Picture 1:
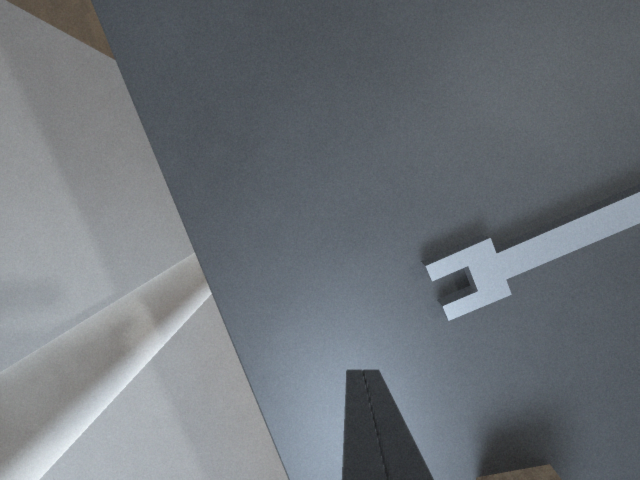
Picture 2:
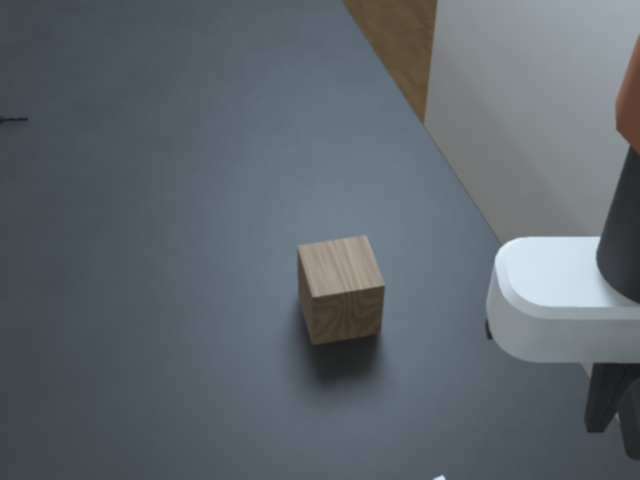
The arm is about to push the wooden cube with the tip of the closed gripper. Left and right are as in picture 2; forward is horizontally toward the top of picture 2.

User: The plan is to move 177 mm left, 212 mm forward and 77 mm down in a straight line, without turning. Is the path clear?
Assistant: No.
